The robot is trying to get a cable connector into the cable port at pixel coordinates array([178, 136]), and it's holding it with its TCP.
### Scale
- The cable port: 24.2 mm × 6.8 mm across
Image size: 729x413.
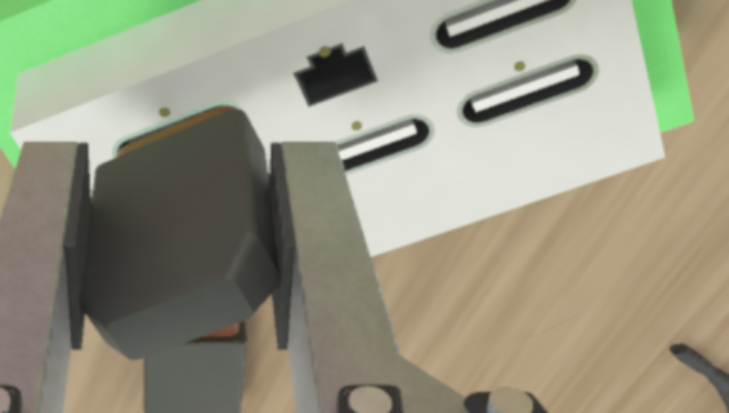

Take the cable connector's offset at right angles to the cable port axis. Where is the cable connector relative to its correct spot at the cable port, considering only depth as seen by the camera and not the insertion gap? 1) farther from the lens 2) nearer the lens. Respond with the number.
2
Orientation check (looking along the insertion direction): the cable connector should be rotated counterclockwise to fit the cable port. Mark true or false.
False
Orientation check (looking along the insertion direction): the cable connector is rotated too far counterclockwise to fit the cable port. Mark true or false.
True
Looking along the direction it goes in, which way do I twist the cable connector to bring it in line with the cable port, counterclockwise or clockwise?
Twist it 2° clockwise.
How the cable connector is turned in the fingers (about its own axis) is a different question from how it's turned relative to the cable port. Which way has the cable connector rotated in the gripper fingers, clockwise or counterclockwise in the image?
Counterclockwise
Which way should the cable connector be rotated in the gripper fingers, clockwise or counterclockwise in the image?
Clockwise
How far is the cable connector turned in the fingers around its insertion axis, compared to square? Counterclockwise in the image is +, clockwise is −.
26°
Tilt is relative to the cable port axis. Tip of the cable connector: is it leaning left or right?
Right.
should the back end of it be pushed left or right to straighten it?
right
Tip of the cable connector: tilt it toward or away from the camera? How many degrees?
Toward, 5°
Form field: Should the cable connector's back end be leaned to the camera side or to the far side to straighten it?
The back end should be leaned 5° to the far side.
